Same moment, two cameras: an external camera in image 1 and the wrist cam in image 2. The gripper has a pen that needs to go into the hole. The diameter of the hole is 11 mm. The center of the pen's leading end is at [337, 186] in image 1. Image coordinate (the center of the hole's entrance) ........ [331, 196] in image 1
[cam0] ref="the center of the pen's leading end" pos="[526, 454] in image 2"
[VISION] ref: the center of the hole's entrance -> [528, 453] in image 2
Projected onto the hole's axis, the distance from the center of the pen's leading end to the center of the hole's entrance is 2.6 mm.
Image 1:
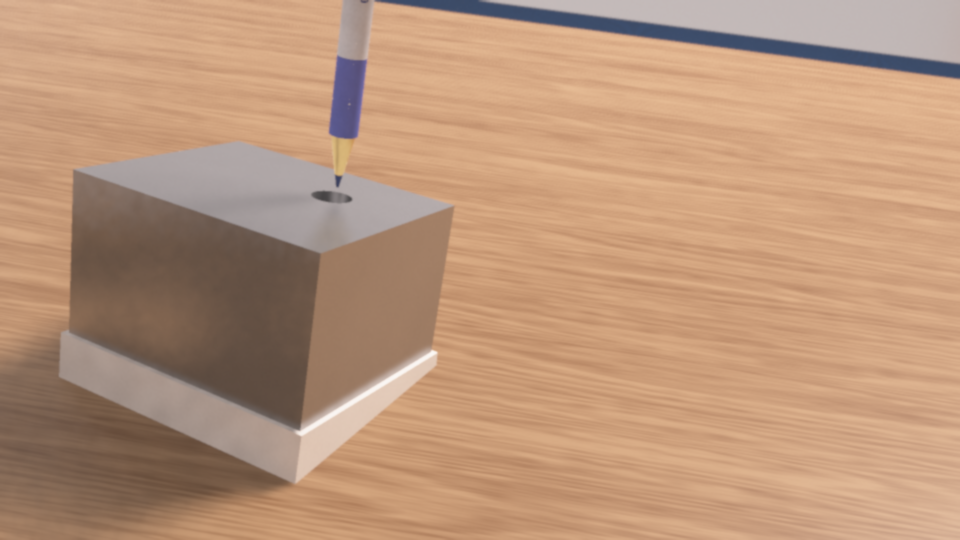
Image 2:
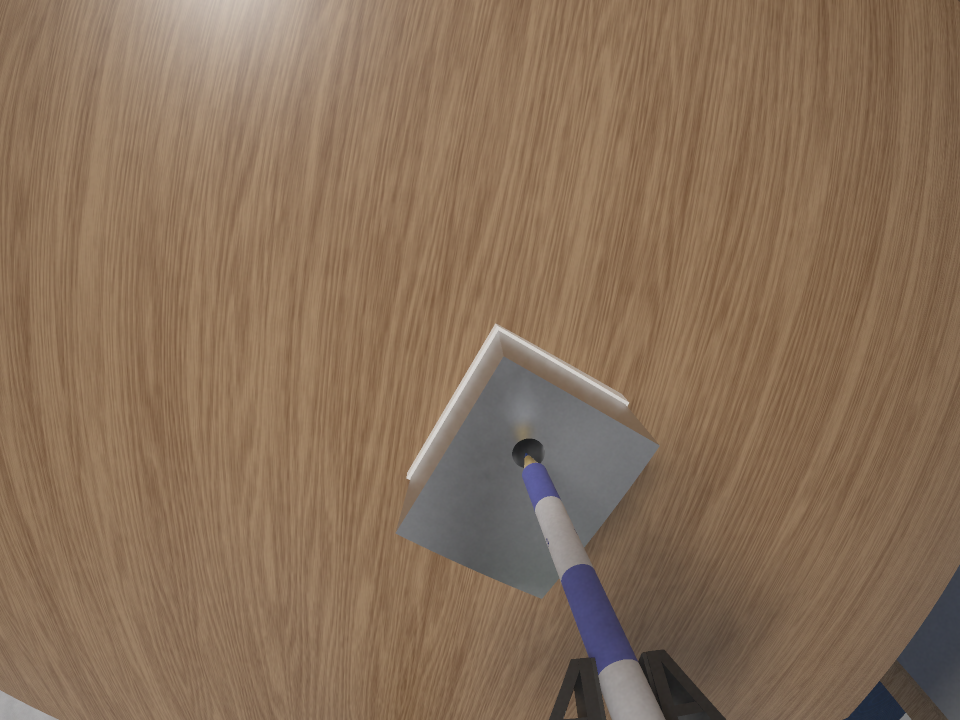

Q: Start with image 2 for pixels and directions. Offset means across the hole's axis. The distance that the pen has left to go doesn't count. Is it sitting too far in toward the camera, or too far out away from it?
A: Too far in toward the camera
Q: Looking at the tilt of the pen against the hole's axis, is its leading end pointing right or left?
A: left
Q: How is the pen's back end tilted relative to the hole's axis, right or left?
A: right
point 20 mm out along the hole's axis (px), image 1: [340, 122]
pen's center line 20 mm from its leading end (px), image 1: [345, 114]
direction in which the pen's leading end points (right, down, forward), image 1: [-0.16, 0.90, 0.41]
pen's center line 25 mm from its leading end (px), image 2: [541, 490]
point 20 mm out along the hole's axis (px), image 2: [534, 481]
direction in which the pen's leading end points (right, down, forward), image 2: [-0.09, -0.24, 0.97]
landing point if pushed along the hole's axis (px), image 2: [525, 450]
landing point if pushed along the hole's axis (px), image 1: [336, 196]
